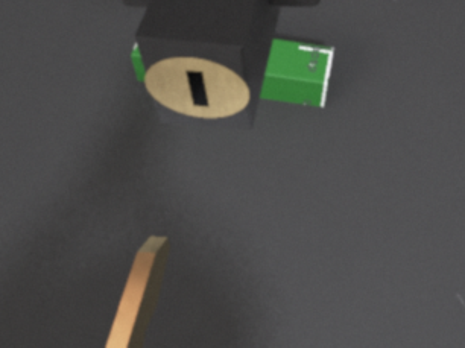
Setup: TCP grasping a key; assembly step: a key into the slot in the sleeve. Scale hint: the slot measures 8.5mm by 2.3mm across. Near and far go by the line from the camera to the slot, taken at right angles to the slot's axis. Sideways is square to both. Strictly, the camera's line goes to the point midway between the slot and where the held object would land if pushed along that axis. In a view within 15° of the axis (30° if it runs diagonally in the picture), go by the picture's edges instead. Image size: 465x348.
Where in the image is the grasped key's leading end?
[160, 241]
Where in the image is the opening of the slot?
[197, 89]
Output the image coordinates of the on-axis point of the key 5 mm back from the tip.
[147, 284]
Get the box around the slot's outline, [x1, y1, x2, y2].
[185, 70, 209, 106]
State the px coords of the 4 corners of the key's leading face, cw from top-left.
[150, 236], [167, 237], [170, 245], [153, 244]
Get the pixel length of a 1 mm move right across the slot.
7.4
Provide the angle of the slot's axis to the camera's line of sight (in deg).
57°
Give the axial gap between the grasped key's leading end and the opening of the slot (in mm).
19.2 mm
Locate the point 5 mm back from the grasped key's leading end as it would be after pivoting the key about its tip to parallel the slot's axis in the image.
[146, 284]
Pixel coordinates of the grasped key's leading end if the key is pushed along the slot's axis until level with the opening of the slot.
[201, 108]
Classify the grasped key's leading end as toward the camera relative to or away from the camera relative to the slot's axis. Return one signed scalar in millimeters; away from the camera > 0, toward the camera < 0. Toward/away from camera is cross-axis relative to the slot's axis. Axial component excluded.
4.5
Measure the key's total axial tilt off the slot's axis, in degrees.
1°
